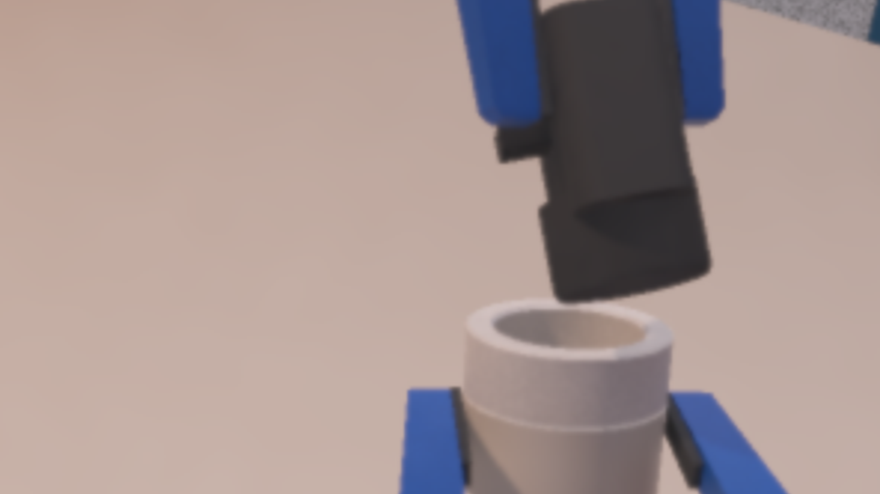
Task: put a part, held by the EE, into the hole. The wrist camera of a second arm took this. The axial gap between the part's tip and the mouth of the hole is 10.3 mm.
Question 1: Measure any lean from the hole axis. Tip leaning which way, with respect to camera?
Toward the camera.

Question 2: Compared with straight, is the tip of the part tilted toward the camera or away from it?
The tip is tilted 22° toward the camera.

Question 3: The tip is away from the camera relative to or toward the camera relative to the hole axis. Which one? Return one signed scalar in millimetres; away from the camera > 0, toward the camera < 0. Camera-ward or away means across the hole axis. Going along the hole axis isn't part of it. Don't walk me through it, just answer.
-16.6

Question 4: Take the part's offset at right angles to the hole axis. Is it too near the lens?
Yes

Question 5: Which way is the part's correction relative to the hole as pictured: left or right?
Left

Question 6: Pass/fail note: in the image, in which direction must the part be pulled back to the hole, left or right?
Left
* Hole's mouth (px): (569, 325)
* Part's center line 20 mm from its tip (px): (603, 129)
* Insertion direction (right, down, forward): [-0.04, 0.93, 0.36]
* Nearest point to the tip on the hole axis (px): (574, 253)
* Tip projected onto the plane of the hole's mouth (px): (626, 366)
